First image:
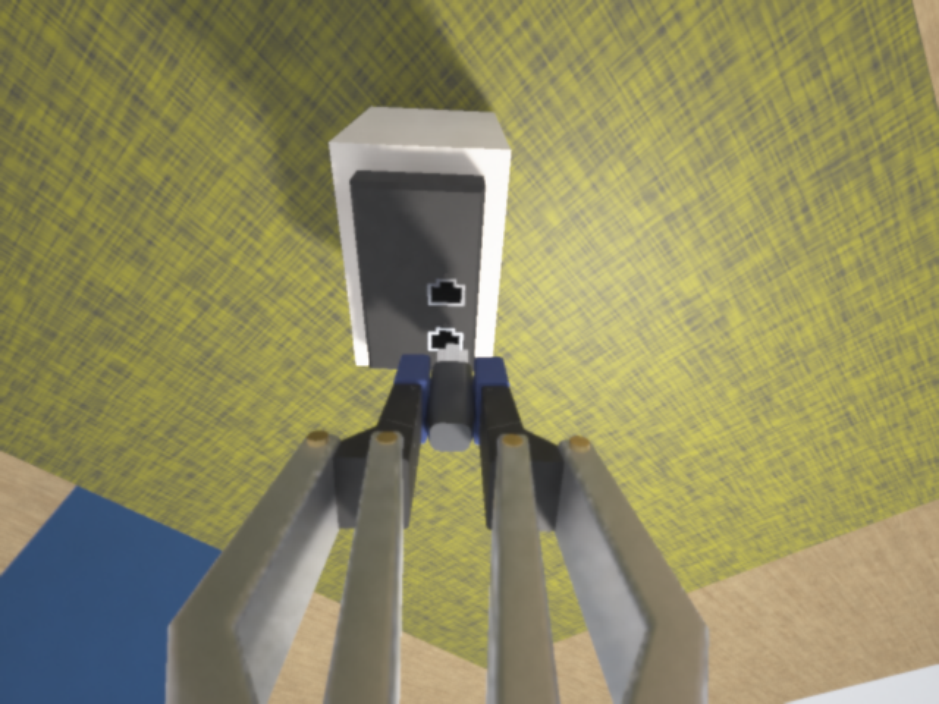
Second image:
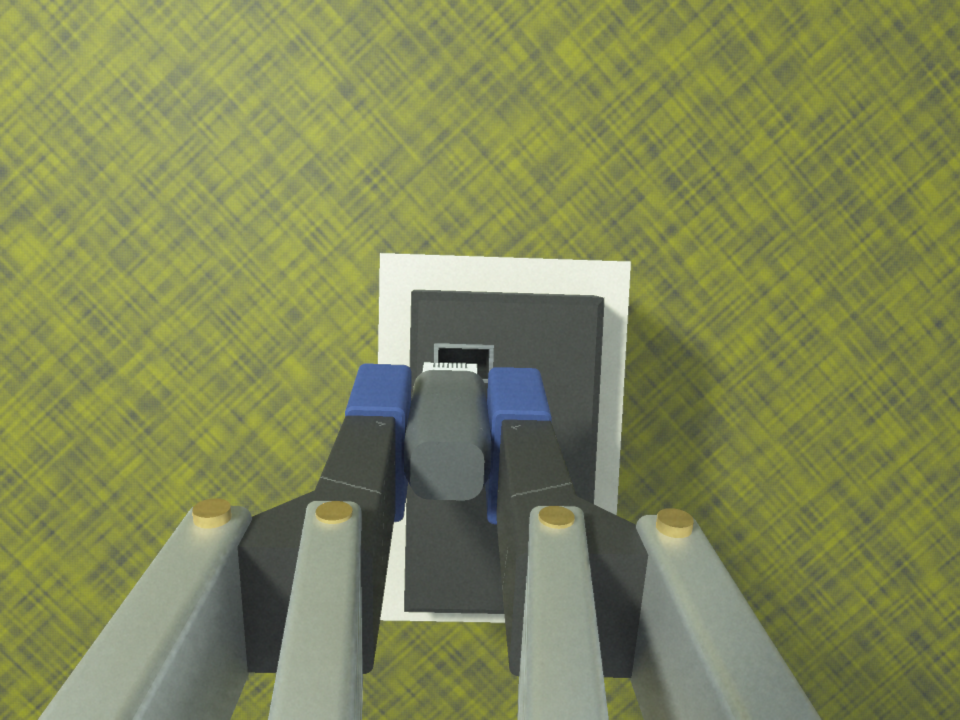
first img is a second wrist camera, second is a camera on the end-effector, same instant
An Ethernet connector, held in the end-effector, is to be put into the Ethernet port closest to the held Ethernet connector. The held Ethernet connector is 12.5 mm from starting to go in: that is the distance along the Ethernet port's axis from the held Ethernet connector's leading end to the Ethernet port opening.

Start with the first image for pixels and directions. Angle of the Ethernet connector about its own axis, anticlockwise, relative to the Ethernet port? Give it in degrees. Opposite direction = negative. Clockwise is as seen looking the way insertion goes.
0.0
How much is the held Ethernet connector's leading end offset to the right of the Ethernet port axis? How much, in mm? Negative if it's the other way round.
3.1
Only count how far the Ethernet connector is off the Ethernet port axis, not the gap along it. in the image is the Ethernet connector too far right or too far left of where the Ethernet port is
too far right
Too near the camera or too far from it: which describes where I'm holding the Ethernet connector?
Too near the camera.
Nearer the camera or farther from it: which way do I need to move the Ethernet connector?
Farther from it.
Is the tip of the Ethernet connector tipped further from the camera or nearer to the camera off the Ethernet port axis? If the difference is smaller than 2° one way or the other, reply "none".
Further
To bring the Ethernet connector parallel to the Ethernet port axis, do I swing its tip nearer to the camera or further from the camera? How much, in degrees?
Nearer, 8.8°
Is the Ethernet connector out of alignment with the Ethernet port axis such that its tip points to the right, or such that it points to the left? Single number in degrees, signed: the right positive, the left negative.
0.3
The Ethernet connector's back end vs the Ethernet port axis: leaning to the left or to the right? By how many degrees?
Left, 0.3°
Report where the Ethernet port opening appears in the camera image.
[445, 341]
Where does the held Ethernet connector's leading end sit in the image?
[452, 356]
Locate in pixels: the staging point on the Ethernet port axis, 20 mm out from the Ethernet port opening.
[444, 371]
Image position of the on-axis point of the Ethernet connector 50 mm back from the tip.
[450, 434]
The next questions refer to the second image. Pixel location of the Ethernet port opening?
[463, 363]
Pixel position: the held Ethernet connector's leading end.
[449, 377]
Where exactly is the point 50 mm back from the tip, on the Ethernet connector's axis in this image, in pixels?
[447, 467]
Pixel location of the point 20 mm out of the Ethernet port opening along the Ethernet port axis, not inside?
[464, 375]
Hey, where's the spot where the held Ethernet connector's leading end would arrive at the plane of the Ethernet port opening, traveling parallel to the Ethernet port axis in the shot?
[450, 369]
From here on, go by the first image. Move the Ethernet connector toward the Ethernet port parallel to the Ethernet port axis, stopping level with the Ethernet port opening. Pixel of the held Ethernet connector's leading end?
[453, 338]
